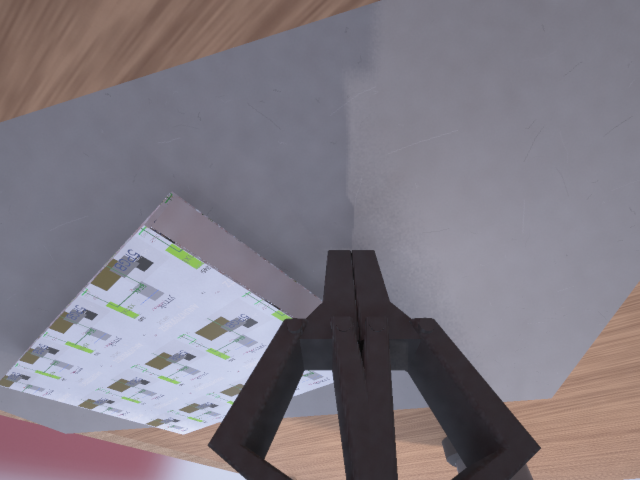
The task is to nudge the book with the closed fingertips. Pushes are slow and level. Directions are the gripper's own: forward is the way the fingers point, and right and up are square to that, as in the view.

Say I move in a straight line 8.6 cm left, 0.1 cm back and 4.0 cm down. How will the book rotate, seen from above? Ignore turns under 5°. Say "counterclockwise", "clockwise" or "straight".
counterclockwise

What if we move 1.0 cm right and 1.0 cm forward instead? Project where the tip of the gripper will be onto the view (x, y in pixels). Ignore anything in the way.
(371, 252)

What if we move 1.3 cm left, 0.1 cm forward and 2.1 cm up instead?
(319, 232)

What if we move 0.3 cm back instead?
(350, 274)

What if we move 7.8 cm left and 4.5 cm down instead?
(205, 323)

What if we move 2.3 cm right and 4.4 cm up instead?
(425, 178)

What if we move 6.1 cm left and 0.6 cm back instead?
(207, 279)

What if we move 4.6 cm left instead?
(245, 269)
